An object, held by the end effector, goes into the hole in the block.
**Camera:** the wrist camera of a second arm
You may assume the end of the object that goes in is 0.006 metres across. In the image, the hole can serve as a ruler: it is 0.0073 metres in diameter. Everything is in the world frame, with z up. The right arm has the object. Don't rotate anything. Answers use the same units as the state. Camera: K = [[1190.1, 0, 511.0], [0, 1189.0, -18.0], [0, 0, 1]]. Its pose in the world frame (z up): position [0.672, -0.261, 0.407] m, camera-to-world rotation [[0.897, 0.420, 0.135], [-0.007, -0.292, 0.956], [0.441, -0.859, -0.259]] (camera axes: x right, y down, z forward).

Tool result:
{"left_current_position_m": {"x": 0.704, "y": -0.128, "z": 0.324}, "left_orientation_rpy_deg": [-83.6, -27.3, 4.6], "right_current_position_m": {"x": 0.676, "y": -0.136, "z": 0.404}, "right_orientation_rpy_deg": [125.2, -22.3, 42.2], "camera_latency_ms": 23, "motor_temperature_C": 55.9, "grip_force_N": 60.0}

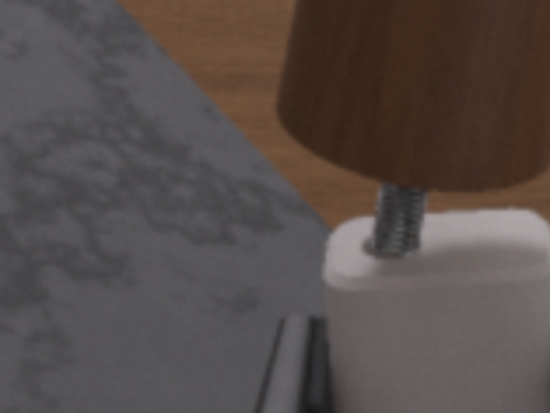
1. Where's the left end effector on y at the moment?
-0.128
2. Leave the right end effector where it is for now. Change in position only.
{"x": 0.000, "y": 0.000, "z": 0.000}
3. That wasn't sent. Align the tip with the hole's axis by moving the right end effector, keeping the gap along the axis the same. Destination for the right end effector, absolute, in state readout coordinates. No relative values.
{"x": 0.675, "y": -0.132, "z": 0.404}
